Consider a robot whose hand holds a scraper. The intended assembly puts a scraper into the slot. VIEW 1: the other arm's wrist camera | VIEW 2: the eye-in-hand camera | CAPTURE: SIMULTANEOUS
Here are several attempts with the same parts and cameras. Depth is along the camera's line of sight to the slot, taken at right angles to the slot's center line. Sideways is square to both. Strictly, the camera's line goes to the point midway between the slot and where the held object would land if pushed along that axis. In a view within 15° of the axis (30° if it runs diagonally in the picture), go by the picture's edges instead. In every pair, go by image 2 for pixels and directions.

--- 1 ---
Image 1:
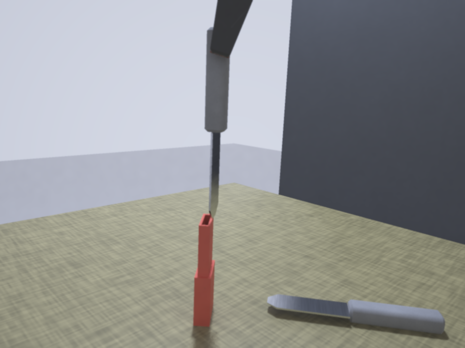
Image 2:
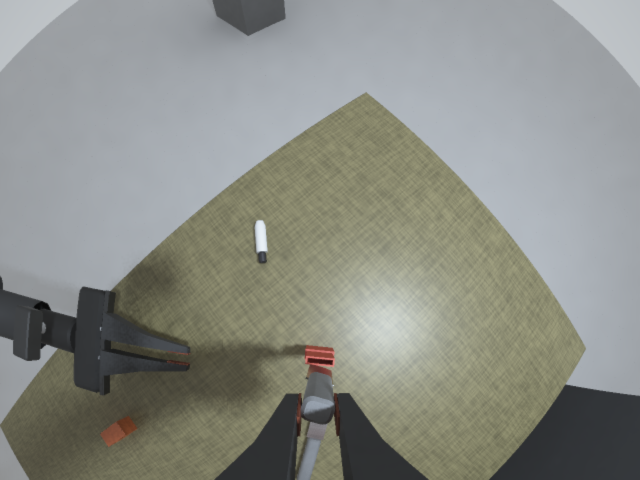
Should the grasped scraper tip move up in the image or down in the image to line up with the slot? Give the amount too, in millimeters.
Up, 5.0 mm
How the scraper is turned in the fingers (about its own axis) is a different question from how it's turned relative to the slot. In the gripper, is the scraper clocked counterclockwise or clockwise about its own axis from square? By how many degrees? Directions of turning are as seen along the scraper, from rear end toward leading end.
Clockwise, 17°
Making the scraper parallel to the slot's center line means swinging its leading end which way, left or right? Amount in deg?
Left, 2°
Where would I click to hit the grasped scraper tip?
(320, 366)

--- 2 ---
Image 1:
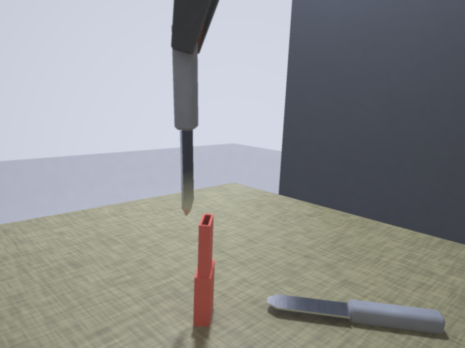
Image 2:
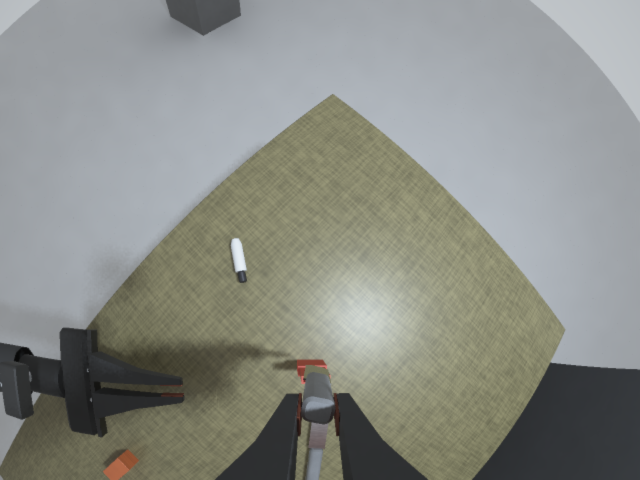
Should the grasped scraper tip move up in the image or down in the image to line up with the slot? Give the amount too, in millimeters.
Down, 14.0 mm
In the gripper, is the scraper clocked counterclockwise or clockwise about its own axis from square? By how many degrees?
Clockwise, 12°
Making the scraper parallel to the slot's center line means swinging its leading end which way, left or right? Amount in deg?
Left, 5°
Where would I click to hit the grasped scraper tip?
(316, 366)

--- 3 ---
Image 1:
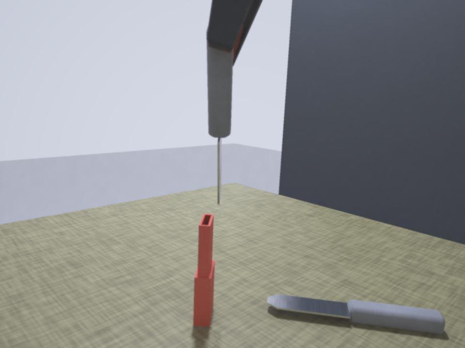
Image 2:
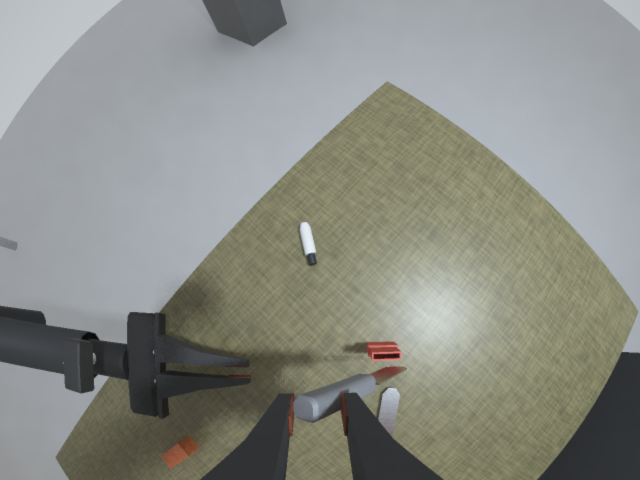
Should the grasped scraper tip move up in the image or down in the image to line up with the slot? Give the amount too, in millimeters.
Up, 8.5 mm
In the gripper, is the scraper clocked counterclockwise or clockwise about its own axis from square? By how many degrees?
0°
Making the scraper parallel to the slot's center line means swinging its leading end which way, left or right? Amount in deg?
Left, 29°
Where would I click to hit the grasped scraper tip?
(399, 366)

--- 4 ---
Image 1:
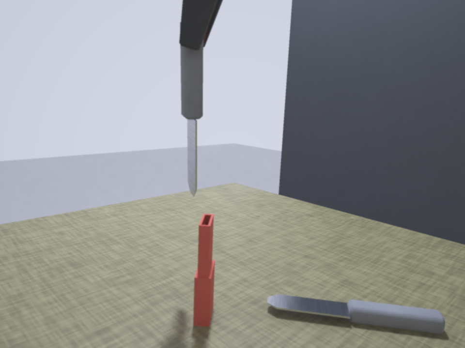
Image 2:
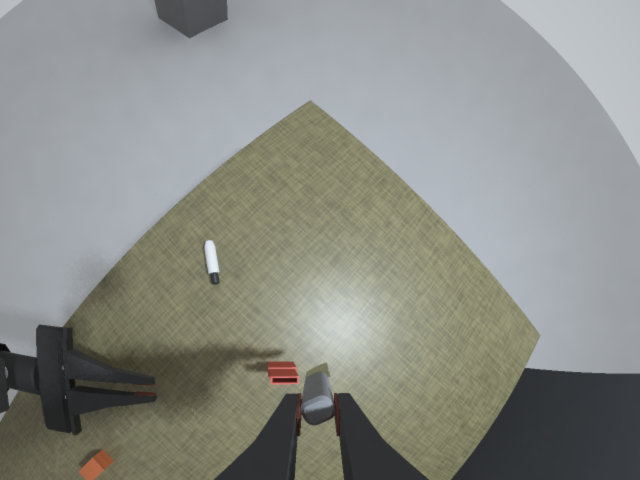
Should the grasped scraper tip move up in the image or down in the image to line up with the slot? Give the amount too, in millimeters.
Down, 15.7 mm
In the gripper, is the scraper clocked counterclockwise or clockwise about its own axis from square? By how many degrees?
Counterclockwise, 26°
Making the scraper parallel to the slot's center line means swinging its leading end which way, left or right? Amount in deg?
Left, 10°
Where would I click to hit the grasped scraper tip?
(316, 366)

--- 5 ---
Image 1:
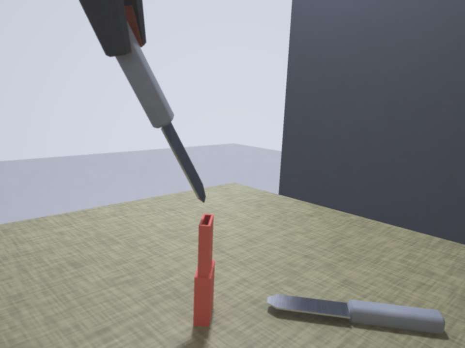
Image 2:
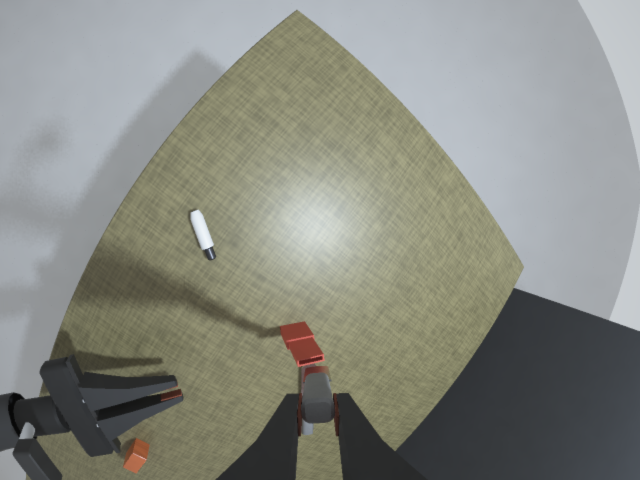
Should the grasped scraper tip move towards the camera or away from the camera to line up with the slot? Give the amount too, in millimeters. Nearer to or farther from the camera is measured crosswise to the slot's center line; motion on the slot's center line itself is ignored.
Away, 1.3 mm
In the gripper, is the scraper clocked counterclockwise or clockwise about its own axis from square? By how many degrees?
Counterclockwise, 5°
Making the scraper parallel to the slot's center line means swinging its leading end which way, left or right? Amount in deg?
Left, 5°
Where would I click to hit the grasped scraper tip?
(316, 366)

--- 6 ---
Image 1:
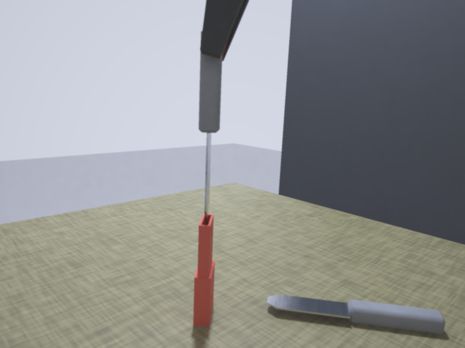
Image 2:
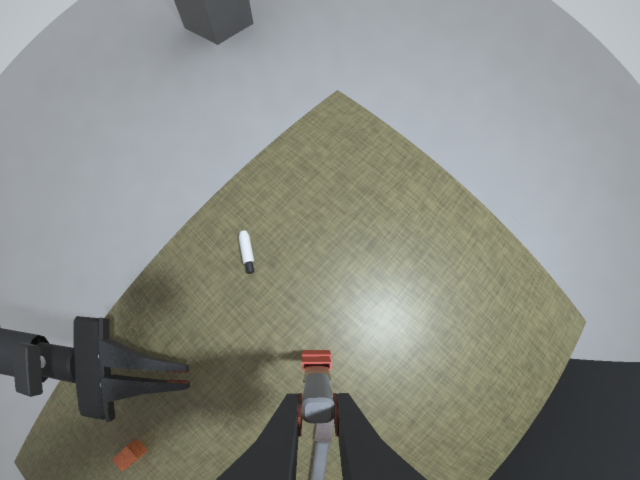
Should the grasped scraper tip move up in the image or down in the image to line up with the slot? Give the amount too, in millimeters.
0.0 mm
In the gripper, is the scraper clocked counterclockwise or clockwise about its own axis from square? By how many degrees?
0°
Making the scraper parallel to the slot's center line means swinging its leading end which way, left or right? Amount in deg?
0°
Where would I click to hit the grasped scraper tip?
(316, 366)
